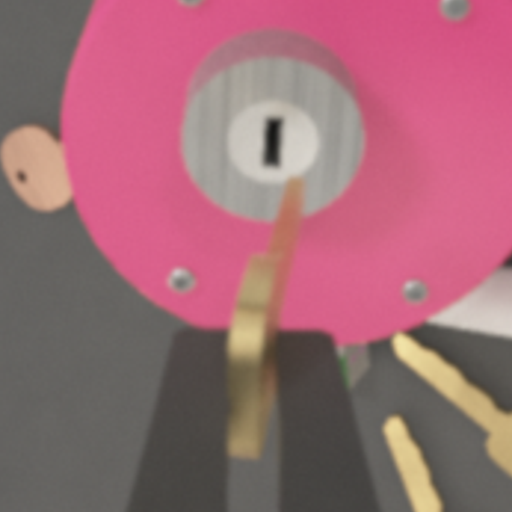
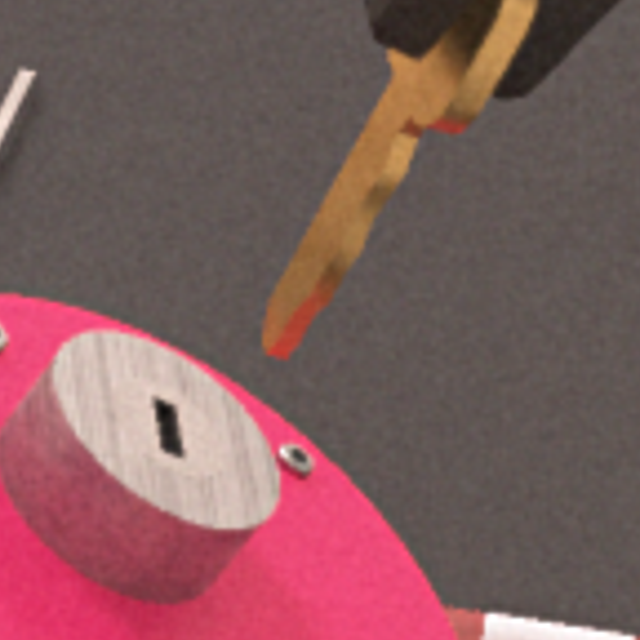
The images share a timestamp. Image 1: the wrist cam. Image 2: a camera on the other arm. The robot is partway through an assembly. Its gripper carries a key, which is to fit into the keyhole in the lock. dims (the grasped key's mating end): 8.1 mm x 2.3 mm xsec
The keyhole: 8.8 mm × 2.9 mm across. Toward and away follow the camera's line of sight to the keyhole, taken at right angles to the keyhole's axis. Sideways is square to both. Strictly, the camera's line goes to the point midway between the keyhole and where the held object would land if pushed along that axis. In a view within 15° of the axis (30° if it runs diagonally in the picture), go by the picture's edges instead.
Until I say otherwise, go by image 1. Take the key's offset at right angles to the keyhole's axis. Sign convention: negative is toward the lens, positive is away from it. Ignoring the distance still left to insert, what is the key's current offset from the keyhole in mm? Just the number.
1

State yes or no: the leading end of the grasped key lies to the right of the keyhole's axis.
Yes

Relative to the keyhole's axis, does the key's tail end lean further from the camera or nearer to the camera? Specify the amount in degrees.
Nearer, 3.6°

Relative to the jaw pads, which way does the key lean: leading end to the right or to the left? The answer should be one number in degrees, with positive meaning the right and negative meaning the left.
8.3

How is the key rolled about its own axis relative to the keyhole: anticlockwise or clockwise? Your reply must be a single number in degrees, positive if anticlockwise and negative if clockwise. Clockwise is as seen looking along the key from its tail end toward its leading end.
1.9

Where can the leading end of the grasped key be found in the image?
[297, 193]

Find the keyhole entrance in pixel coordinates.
[272, 142]

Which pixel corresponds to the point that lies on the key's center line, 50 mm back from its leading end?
[245, 394]

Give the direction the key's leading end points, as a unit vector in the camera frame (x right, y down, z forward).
[0.14, -0.41, 0.90]

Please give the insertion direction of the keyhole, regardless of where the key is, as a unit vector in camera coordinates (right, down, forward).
[0.00, -0.47, 0.89]

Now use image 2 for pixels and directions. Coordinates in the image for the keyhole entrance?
[168, 428]

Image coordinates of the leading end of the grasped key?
[273, 349]

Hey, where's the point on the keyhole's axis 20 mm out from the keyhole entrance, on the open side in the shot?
[273, 296]

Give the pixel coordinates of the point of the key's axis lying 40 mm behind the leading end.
[451, 33]

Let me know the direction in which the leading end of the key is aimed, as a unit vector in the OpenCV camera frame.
[-0.37, 0.73, 0.58]

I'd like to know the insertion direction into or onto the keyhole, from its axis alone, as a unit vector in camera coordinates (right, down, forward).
[-0.50, 0.66, 0.57]

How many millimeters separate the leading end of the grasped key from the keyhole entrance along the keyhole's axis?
15 mm

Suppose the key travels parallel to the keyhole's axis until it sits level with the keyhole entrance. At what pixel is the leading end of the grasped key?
[197, 443]

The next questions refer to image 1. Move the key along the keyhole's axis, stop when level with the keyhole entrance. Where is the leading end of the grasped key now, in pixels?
[295, 147]
